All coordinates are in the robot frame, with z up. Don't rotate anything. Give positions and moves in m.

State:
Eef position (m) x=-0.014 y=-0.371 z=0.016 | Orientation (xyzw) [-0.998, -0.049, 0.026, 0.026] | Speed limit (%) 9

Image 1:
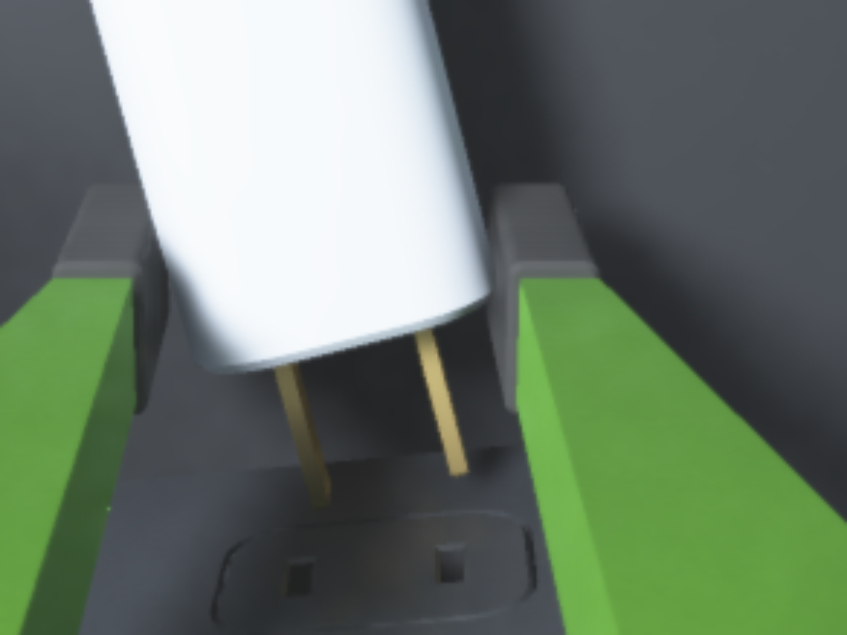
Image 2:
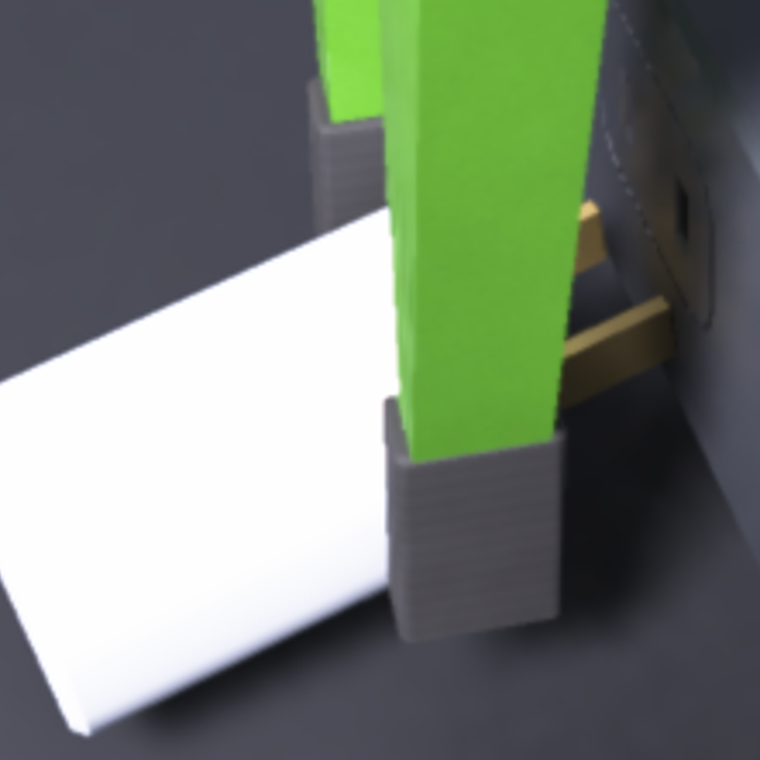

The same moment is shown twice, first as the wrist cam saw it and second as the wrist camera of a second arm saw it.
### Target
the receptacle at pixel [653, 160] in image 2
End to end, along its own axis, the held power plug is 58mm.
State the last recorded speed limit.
9%
